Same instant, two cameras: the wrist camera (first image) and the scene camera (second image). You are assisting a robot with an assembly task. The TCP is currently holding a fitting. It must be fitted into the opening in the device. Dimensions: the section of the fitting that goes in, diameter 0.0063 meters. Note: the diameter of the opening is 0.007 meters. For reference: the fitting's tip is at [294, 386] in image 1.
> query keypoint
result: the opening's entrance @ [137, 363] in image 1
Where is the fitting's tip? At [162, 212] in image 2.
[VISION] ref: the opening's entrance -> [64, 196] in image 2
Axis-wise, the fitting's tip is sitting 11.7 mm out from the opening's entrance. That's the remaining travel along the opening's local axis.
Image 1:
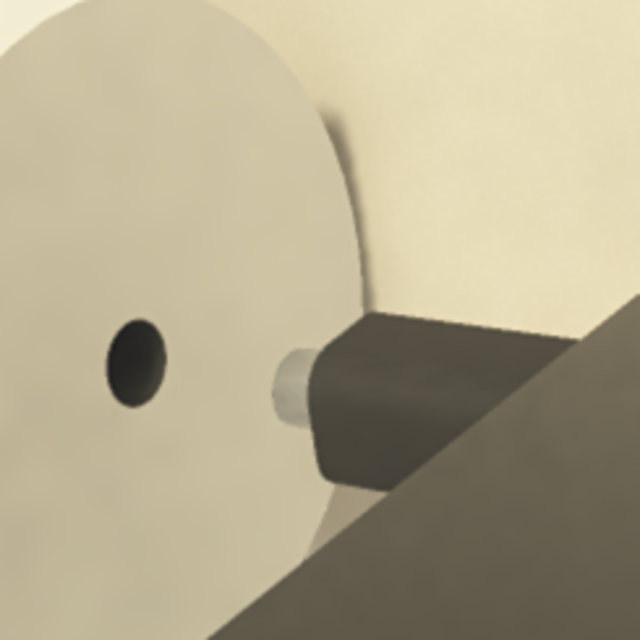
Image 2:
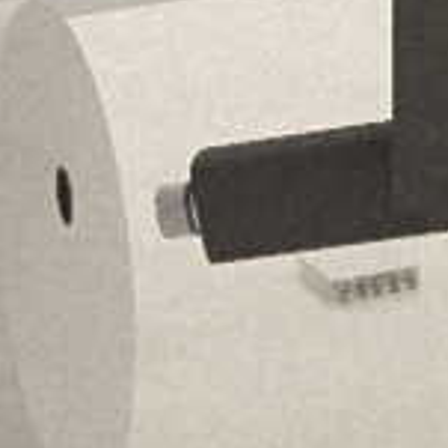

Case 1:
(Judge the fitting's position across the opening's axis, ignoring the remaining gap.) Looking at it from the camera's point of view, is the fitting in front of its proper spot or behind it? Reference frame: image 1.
behind

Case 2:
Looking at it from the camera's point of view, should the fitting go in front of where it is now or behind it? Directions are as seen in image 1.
front
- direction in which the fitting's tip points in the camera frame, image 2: [-0.96, 0.15, 0.25]

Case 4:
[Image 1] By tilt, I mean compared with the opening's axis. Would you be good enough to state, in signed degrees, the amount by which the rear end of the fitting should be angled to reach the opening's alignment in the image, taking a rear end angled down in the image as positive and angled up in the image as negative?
-2°

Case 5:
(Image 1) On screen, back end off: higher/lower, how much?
Lower, 2°
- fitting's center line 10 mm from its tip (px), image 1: [409, 404]
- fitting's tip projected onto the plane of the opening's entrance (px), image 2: [64, 224]
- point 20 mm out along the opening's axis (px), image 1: [367, 387]
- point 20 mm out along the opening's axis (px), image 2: [232, 174]
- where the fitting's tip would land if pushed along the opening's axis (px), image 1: [166, 372]

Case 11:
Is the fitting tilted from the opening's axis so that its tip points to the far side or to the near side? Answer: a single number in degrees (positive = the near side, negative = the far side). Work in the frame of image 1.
0
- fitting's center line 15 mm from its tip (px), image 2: [289, 194]

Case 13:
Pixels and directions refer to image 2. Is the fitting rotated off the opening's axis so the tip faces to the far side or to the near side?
far side

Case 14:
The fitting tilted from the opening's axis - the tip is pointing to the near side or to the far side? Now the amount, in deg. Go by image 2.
2° to the far side
